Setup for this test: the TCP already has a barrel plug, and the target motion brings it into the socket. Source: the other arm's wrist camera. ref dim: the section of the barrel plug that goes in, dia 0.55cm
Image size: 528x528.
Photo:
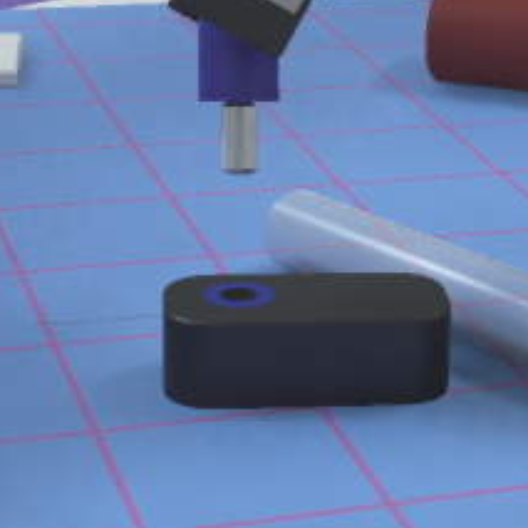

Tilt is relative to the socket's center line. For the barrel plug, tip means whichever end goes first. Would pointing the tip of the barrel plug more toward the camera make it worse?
Yes
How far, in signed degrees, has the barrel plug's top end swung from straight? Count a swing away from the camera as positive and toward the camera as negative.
+16°
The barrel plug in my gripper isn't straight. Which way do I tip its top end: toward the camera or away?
Toward the camera.
